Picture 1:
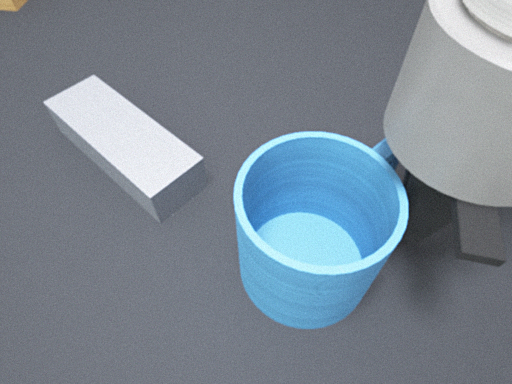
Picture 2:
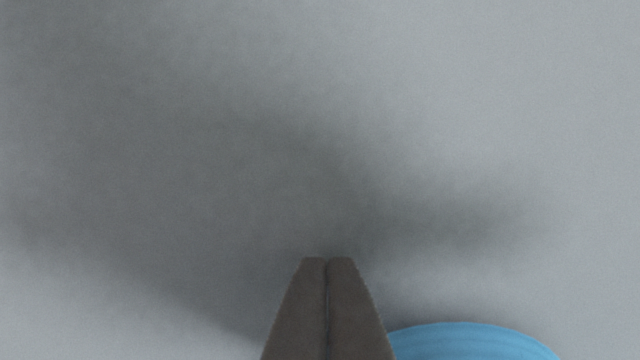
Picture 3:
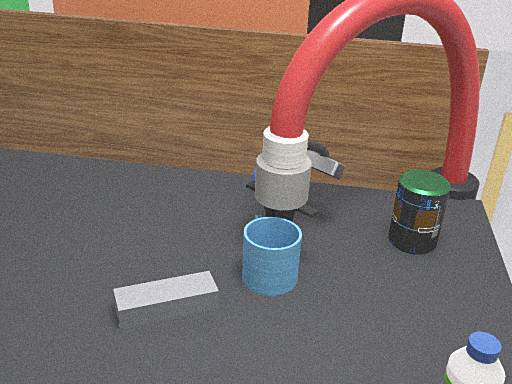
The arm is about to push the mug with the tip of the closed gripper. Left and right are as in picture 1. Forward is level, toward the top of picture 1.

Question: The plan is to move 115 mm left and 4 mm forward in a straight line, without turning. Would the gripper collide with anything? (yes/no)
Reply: yes
